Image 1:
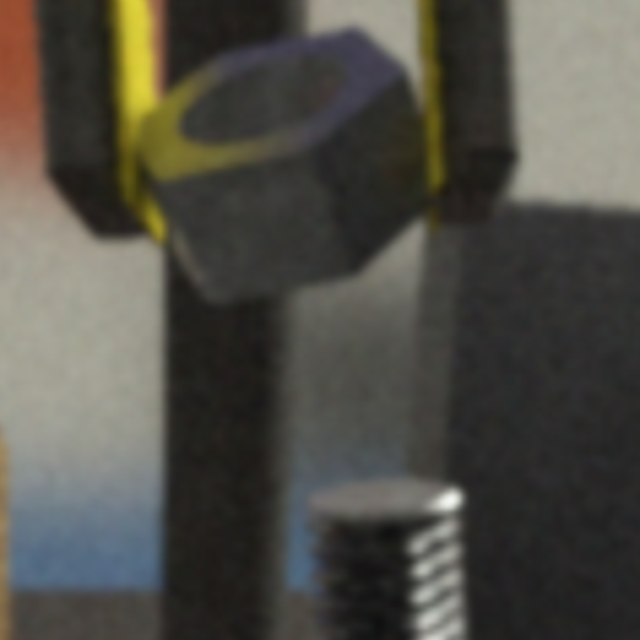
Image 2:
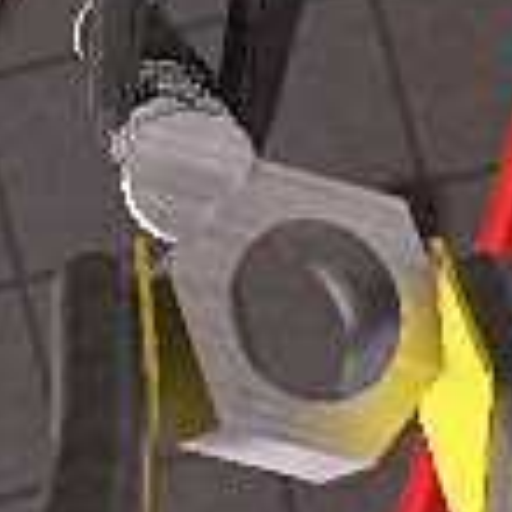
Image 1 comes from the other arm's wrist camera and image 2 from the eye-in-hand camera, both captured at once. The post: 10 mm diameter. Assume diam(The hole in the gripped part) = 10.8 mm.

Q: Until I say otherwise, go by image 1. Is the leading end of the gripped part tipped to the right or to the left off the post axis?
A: right

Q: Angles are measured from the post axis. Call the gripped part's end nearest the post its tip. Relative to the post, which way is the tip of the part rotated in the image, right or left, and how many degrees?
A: Right, 15.0 degrees

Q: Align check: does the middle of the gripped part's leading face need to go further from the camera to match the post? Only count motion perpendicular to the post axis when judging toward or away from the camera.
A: no

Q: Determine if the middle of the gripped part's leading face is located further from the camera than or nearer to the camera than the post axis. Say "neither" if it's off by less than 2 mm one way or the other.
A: further

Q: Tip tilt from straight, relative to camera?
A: 22.8° away from the camera.

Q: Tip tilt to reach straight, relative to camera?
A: 22.8° toward the camera.

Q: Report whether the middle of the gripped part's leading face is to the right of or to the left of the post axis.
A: left
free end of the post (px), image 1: (381, 495)
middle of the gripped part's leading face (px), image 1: (308, 226)
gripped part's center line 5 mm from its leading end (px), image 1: (281, 153)
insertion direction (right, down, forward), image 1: [0.04, 0.94, 0.34]
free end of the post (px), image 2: (191, 176)
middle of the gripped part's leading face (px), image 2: (266, 335)
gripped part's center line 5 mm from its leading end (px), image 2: (294, 320)
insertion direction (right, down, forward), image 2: [0.00, 0.01, 1.00]
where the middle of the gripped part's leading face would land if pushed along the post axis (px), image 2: (242, 285)
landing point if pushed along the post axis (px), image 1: (326, 474)

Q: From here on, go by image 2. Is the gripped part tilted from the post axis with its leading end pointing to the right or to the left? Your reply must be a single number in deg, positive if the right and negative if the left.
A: -14.4
